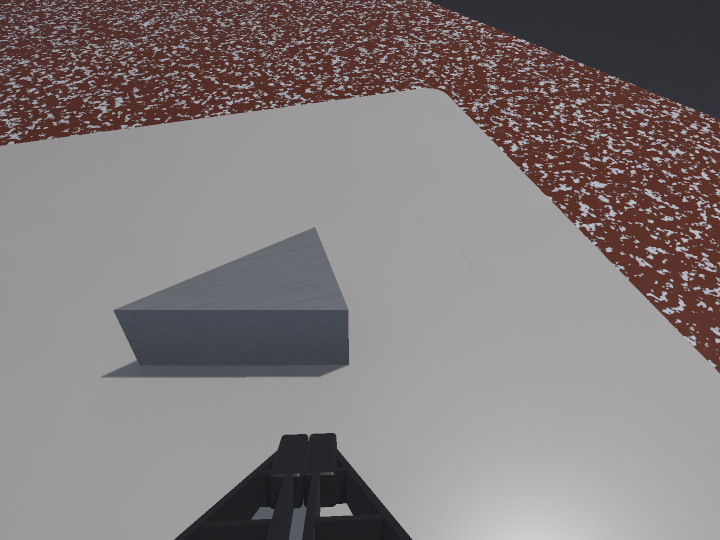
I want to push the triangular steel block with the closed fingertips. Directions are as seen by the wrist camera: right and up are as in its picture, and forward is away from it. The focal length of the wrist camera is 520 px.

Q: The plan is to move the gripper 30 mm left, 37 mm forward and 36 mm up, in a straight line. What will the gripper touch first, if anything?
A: The triangular steel block

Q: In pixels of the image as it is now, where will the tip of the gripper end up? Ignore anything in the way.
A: [239, 315]

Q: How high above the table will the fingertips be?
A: 14 mm

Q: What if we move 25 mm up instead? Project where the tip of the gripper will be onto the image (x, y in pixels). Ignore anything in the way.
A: [309, 364]
